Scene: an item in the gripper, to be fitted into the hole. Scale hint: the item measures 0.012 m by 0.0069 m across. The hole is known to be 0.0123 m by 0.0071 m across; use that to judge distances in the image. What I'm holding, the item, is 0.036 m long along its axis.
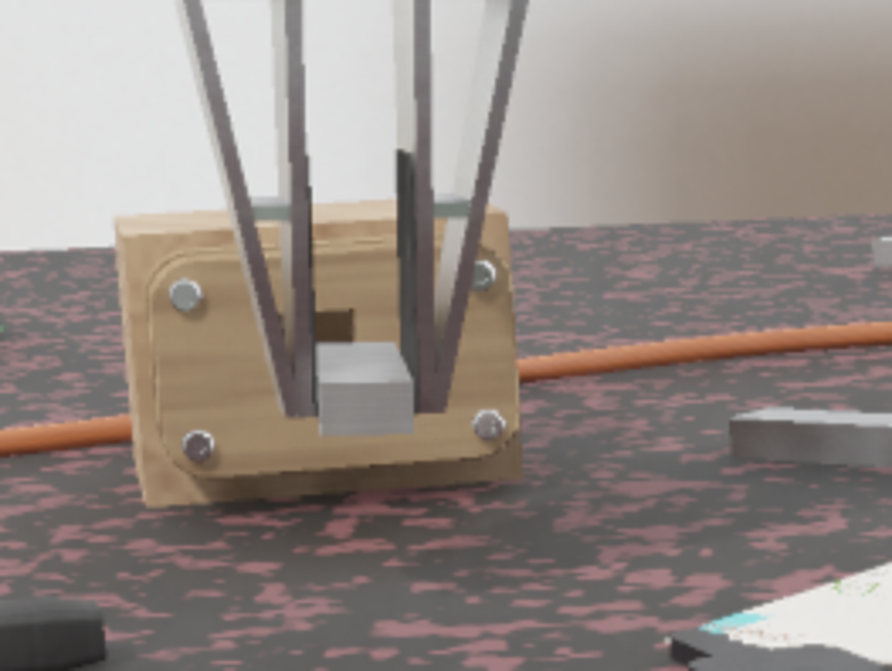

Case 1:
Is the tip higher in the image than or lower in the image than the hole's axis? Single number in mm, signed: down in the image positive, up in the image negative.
-1
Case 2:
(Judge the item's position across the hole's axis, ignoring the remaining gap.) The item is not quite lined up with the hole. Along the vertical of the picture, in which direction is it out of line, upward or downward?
Upward
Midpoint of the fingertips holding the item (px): (360, 409)
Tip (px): (352, 367)
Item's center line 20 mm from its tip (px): (360, 389)
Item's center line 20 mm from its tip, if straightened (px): (367, 383)
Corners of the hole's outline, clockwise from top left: (275, 314), (354, 308), (357, 354), (279, 359)
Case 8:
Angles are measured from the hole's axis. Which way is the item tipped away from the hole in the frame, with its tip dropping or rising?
rising
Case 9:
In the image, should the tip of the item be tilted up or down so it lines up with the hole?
down
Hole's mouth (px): (316, 334)
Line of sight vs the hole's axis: 8°
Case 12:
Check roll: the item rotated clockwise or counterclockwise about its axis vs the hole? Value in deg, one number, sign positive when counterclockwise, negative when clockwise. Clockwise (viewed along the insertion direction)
-2
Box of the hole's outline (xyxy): [275, 308, 357, 359]
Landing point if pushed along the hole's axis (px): (316, 327)
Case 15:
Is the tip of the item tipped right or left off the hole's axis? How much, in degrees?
3° right
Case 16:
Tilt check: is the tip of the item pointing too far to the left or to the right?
right
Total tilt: 3°
